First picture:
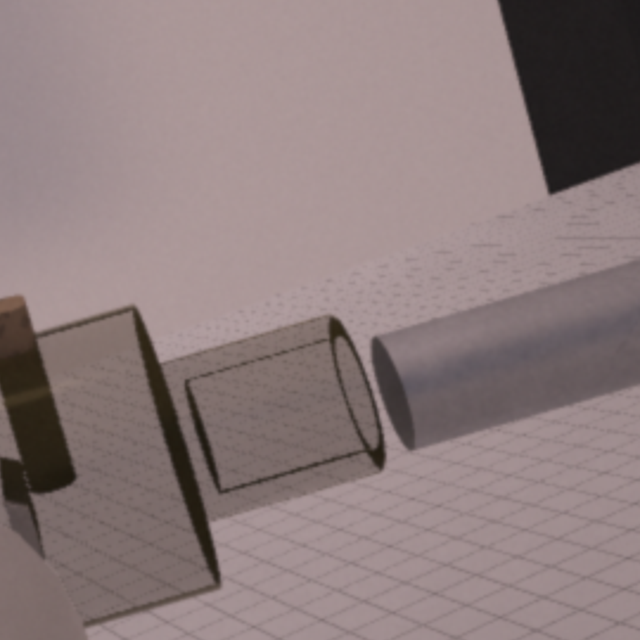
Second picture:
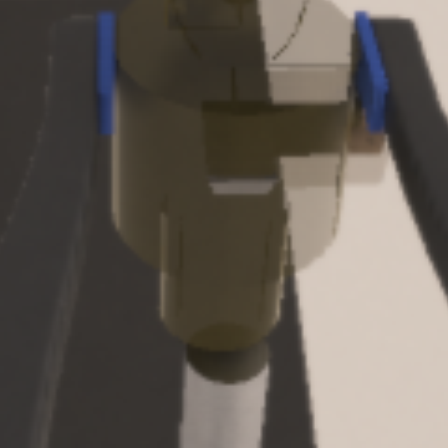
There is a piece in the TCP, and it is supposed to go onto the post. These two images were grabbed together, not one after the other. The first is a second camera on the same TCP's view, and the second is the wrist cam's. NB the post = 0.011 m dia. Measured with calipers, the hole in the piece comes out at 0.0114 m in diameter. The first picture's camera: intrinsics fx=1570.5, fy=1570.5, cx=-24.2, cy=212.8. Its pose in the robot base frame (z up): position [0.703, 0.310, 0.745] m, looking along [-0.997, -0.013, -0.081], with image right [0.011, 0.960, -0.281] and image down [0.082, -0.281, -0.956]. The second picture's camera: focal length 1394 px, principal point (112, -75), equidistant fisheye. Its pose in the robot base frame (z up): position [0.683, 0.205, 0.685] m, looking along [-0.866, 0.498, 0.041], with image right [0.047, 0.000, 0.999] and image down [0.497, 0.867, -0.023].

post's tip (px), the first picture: (392, 393)
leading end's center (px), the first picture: (356, 392)
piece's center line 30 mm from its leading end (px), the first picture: (58, 478)
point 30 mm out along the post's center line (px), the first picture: (81, 483)
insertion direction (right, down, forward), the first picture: [0.96, -0.28, -0.01]
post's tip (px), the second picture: (227, 353)
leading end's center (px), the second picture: (219, 309)
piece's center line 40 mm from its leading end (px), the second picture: (235, 65)
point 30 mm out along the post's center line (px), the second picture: (241, 179)
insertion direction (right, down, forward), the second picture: [0.00, 0.87, 0.50]
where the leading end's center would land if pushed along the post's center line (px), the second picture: (218, 319)
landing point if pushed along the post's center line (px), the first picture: (376, 386)
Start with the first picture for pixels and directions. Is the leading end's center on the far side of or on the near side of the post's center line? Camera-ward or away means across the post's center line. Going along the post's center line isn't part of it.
far side
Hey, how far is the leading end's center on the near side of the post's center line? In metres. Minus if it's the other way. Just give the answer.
-0.006
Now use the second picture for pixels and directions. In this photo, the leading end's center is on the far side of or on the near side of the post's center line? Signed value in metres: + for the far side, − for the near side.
0.006
